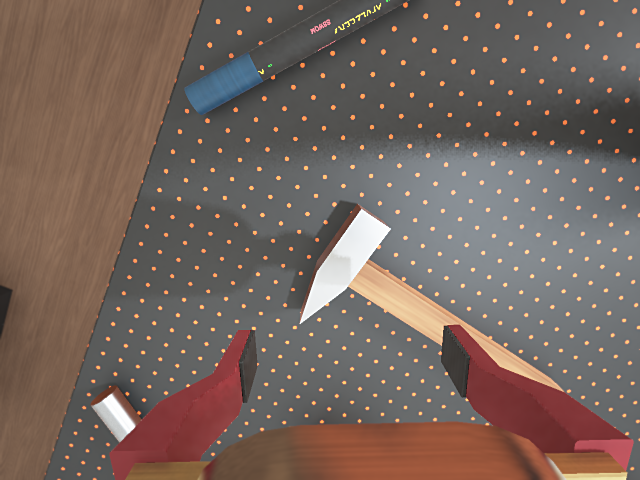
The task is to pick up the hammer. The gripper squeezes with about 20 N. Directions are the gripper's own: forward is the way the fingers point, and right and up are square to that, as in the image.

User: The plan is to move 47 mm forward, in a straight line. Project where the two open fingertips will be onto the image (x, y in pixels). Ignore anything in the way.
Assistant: (272, 298) and (410, 294)

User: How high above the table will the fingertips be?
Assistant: 44 mm

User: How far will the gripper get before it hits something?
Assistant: All the way

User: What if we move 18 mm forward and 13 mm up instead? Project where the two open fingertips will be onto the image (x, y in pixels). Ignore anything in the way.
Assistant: (261, 299) and (429, 295)

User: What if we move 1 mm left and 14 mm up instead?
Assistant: (251, 317) and (442, 312)

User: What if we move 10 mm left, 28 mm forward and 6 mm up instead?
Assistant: (245, 303) and (401, 299)

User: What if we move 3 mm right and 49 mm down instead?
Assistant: (271, 445) and (440, 442)

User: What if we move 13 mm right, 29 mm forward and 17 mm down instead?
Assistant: (295, 343) and (445, 339)

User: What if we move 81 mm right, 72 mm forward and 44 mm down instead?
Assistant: (406, 341) and (523, 338)

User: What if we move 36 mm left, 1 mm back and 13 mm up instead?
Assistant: (161, 323) and (352, 318)
